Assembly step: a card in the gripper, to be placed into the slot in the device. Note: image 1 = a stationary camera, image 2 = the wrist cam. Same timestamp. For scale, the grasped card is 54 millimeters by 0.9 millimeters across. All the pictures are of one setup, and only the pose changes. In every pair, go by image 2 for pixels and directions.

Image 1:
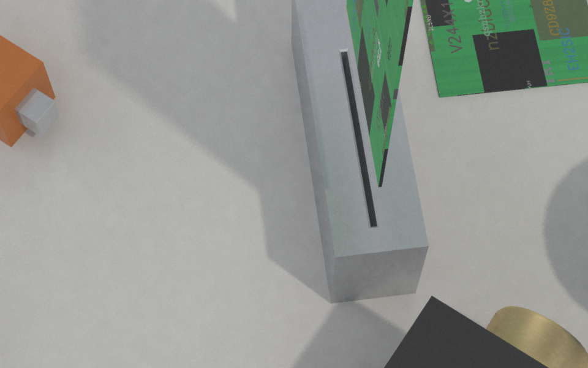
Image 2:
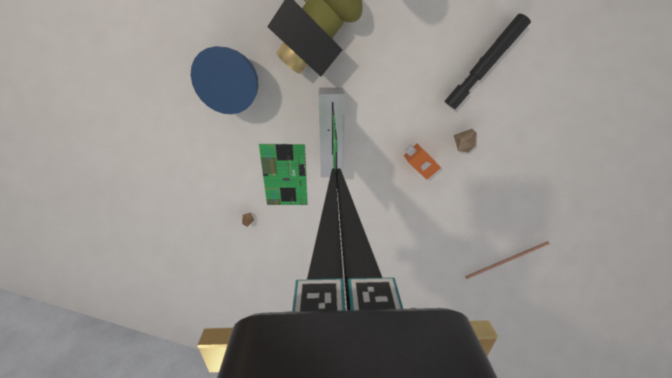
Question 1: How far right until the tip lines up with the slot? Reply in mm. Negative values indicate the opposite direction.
0.0

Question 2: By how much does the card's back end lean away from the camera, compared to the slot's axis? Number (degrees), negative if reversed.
0

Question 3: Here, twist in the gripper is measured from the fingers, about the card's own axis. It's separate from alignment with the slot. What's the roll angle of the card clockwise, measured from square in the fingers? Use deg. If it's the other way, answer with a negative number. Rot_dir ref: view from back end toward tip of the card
0

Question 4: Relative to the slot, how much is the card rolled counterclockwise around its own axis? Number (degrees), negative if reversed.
0

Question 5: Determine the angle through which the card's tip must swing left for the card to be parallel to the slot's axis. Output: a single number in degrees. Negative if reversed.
0
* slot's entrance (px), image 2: (332, 130)
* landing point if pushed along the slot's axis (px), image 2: (332, 130)

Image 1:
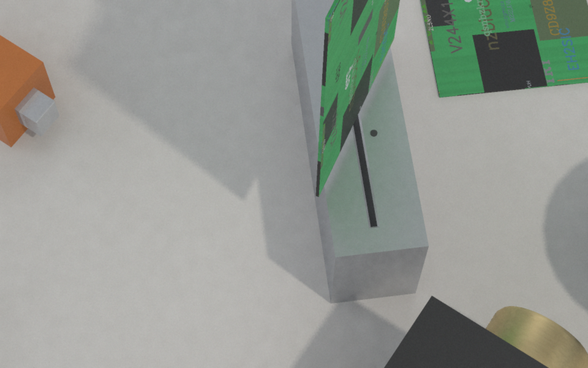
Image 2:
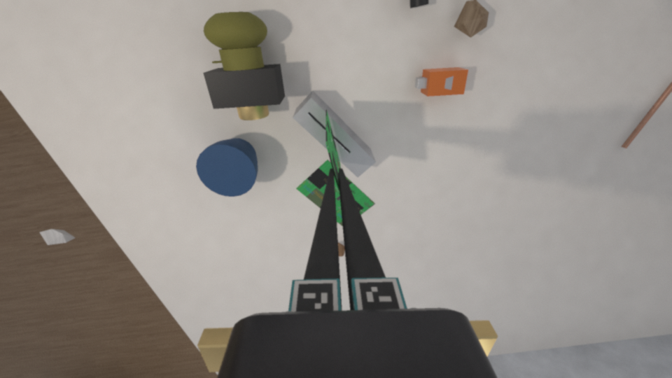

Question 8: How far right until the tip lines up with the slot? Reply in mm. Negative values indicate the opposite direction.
-2.9

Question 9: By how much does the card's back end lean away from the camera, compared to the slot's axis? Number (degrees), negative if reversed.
0

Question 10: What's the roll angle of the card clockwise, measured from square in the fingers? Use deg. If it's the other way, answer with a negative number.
-14

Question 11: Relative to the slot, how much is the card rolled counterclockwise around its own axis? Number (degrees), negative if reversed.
-31

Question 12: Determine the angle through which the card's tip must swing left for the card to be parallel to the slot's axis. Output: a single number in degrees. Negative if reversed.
0
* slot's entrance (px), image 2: (330, 133)
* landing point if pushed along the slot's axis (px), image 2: (333, 136)
